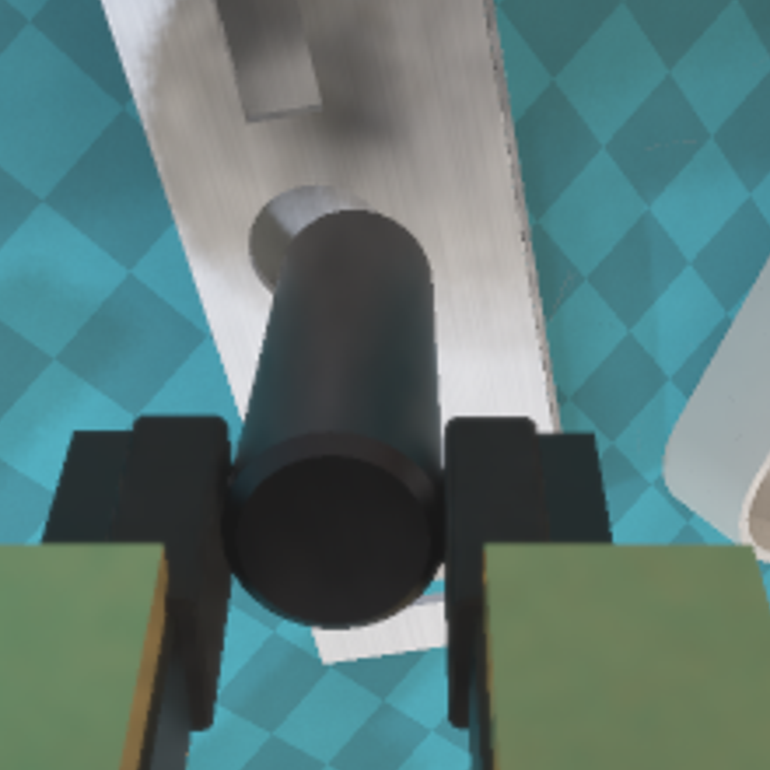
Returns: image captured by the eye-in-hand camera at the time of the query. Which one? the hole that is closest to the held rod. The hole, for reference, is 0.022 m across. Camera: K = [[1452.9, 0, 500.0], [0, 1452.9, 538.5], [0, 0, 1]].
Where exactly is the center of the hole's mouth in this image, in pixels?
x=320, y=250
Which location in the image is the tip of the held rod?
x=356, y=281
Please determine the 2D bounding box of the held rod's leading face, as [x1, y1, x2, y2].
[292, 218, 421, 342]
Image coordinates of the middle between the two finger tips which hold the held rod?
x=339, y=479
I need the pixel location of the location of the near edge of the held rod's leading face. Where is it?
x=361, y=218
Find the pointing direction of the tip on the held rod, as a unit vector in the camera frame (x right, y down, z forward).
[-0.06, -0.47, 0.88]
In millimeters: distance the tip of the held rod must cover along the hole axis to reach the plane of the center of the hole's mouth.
17.0 mm
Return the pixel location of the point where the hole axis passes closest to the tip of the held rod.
x=315, y=309
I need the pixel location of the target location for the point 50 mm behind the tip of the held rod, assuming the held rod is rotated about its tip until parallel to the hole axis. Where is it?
x=345, y=500
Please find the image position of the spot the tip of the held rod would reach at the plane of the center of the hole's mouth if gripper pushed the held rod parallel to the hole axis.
x=359, y=224
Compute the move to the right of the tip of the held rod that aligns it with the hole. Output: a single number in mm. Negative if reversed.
-5.6
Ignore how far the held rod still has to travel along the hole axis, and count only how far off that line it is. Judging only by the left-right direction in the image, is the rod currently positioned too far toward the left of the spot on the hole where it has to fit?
No
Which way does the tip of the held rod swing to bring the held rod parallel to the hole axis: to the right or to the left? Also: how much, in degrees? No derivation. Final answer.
left, 1.0°
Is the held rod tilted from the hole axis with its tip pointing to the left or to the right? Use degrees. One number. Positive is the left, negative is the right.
-1.0
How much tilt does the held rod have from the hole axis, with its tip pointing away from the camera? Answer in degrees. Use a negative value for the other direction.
+11.8
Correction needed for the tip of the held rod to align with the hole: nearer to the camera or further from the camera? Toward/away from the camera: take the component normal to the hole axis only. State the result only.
further
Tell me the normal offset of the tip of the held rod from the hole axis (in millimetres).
7.6 mm
